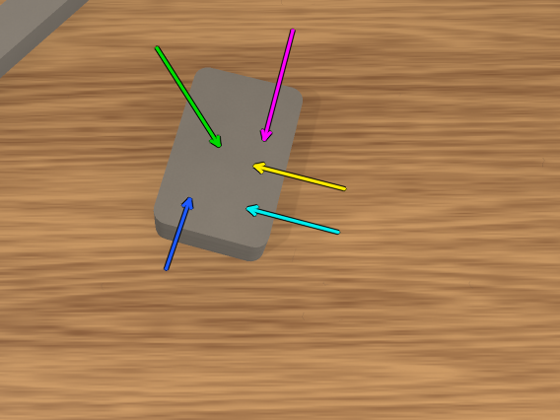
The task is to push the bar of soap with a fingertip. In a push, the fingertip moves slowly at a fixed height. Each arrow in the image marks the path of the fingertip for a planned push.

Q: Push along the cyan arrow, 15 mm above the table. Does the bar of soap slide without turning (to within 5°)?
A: No.
